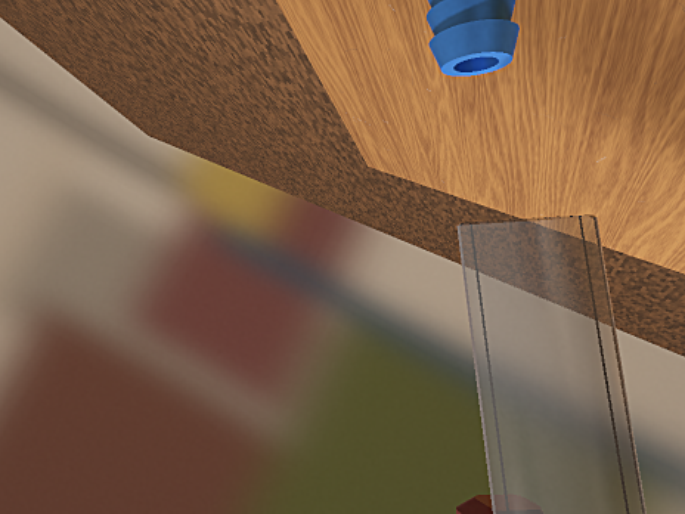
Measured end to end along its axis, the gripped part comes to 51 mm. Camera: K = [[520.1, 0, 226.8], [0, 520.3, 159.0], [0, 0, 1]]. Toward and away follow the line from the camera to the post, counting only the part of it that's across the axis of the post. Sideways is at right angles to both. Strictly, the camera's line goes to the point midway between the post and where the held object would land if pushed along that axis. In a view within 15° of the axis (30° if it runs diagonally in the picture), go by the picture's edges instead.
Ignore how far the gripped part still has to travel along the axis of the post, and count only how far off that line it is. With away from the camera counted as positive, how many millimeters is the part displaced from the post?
-3.1 mm

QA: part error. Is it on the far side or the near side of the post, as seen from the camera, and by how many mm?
Near side, 3.1 mm

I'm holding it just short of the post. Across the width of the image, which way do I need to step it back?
To the left.

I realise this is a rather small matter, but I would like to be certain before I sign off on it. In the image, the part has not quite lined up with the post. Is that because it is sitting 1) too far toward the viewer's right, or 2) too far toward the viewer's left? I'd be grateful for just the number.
1

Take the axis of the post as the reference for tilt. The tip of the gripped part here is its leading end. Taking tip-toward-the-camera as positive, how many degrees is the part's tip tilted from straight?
3.0 degrees

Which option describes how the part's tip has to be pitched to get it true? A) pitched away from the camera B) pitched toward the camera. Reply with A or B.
A
